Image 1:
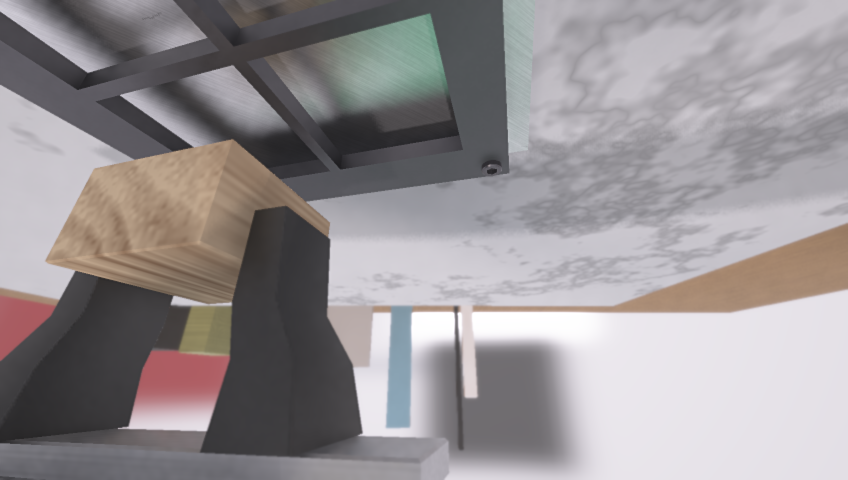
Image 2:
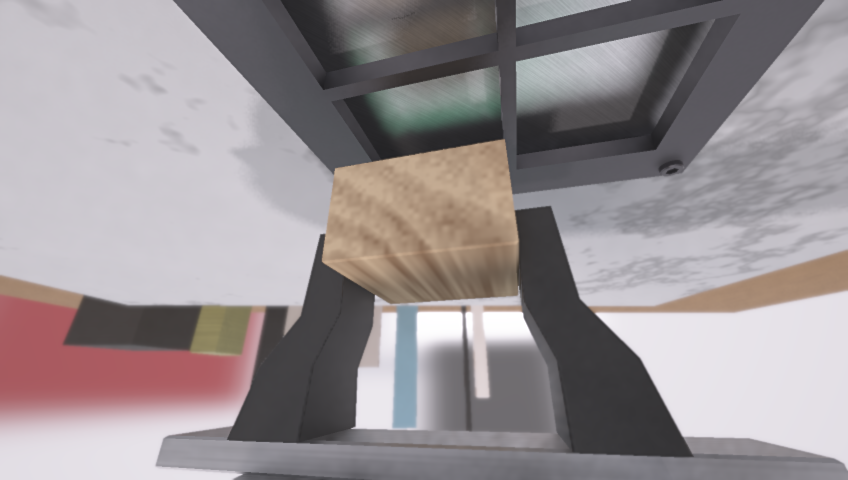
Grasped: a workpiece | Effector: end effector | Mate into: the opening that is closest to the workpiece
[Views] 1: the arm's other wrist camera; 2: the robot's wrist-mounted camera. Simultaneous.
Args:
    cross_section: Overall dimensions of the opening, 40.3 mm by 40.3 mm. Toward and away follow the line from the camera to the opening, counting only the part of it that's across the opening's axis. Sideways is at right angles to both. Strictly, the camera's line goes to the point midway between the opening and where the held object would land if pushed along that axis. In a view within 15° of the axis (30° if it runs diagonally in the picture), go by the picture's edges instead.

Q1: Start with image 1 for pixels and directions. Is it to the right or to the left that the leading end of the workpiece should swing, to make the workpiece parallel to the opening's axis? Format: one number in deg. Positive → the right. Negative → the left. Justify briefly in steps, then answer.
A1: Leading end at (229, 198)
20 mm back along its center line: (209, 265)
If it were straight, that would be at (210, 266)
The difference has a component of 1.2 px to the left
At about 4.7 px/mm, that's 1.2 / 4.7 = 0.3 mm
Its rear end leans asin(0.3 / 20) = 1° that way, so its leading end points to the right
Answer: -1

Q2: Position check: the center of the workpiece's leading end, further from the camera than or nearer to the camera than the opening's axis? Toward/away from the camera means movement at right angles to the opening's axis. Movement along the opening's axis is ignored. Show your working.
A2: Image 1: leading end at (229, 198), opening at (230, 141)
Image 2: leading end at (435, 198), opening at (431, 141)
Let g be the gap along the axis, d the offset away from image 1's camera, and s the offset to the right in image 1
s ≈ 3.7 mm
In image 1 it looks 15.0 mm out along the axis: 0.83 g + 0.55 d - 0.01 s = 15.0
In image 2 it looks 1.0 mm across the axis (right is positive): -0.6 d + 0.8 s = 1.0
Solving: g = 16.0 mm, d = 3.3 mm
Answer: further

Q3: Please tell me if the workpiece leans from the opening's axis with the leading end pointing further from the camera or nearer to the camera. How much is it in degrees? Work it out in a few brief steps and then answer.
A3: Leading end at (229, 198)
20 mm back along its center line: (209, 265)
If it were straight, that would be at (210, 266)
The difference has a component of 0.5 px nearer to the camera
At about 1.05 px/mm, that's 0.5 / 1.05 = 0.5 mm
Its rear end leans asin(0.5 / 20) = 1° that way, so its leading end points further from the camera
Answer: further, 1°
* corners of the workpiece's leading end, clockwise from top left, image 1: (98, 167), (233, 139), (328, 221), (227, 234)
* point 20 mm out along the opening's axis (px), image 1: (211, 202)
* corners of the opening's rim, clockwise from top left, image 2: (331, 101), (499, 65), (505, 171), (389, 187)
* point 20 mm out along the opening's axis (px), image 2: (431, 202)
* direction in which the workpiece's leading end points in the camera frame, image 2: [-0.01, -0.91, 0.42]
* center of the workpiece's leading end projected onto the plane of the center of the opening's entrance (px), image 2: (434, 152)
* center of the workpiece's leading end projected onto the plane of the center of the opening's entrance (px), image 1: (242, 152)
